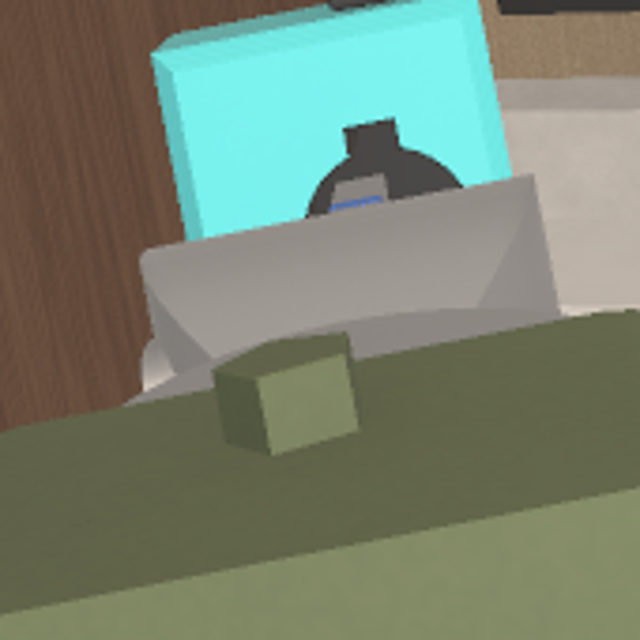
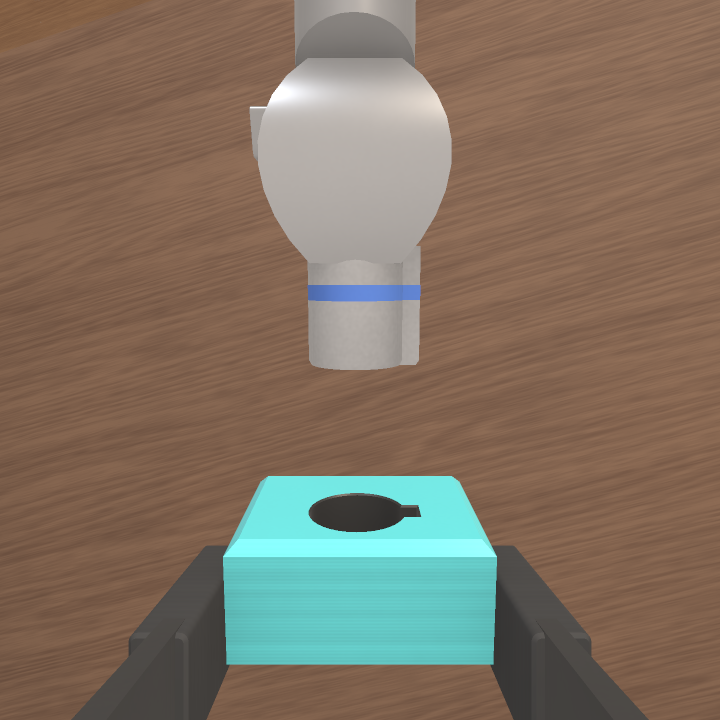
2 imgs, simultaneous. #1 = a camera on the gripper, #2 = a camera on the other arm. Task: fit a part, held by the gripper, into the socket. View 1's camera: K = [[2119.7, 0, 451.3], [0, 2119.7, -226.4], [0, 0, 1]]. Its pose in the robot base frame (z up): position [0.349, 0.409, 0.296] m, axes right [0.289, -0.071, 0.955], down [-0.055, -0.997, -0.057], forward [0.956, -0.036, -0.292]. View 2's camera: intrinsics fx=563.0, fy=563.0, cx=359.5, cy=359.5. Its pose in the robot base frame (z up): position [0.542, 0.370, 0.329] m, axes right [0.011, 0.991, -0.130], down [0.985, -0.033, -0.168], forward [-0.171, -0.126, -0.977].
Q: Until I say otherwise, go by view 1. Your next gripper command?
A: It's lined up and straight, so push it straight in.
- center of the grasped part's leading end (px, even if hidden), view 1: (383, 297)
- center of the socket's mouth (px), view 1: (390, 233)
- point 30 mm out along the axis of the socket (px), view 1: (382, 302)
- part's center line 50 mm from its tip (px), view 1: (366, 474)
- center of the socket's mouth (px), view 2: (356, 510)
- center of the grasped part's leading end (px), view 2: (355, 363)
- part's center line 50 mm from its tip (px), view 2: (355, 61)
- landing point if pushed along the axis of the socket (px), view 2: (356, 510)
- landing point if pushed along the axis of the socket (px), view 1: (390, 234)
